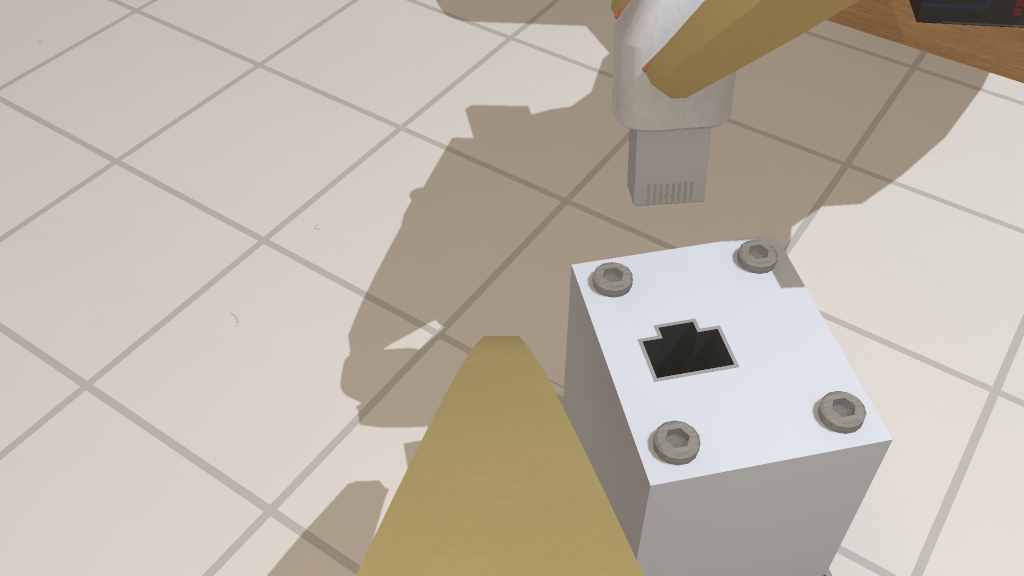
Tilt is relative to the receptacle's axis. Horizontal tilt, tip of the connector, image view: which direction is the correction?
Left
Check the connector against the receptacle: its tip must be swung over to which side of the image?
Left
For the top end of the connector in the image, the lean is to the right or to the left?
left
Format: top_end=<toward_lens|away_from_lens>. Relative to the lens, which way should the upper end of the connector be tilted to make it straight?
top_end=toward_lens
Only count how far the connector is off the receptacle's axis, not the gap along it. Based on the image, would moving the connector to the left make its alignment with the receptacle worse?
Yes
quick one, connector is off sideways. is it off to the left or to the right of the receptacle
to the left
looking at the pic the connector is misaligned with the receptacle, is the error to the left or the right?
to the left
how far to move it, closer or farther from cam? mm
closer, 25.3 mm
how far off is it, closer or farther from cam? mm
farther, 25.3 mm
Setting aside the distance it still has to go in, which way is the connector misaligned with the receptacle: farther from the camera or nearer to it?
Farther
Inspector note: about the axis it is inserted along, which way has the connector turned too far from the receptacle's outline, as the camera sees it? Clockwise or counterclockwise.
clockwise
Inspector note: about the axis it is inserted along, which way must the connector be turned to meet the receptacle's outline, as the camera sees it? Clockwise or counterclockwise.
counterclockwise
